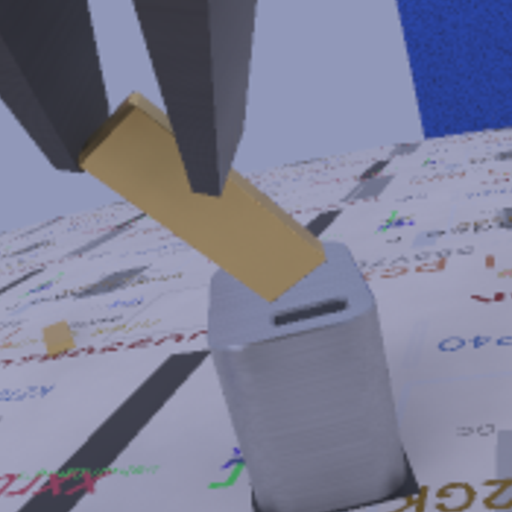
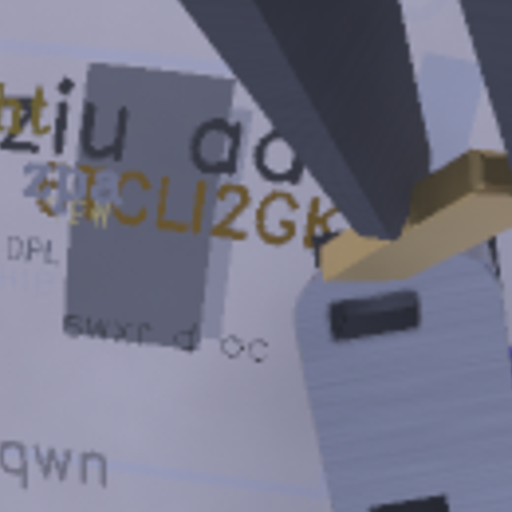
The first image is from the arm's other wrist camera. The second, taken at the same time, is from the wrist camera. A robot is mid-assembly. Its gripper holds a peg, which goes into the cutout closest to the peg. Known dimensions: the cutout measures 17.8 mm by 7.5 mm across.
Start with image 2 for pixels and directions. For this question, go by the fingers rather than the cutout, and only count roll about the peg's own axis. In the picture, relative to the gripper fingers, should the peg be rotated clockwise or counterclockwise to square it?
It should be rotated clockwise.
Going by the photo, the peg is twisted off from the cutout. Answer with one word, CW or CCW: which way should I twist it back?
CCW
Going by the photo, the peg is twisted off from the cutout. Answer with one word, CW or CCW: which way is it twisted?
CW
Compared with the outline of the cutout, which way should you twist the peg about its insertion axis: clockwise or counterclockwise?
Twist it counterclockwise.
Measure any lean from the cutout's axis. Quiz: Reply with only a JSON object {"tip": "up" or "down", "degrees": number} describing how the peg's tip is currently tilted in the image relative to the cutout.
{"tip": "down", "degrees": 18.6}
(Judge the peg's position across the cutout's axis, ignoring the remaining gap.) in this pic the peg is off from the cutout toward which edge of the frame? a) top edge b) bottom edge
a
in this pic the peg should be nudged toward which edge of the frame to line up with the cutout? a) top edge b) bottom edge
b
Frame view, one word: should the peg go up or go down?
down
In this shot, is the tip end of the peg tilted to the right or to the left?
It's tilted to the left.
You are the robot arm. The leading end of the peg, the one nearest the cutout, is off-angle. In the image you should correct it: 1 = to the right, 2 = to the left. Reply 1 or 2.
1
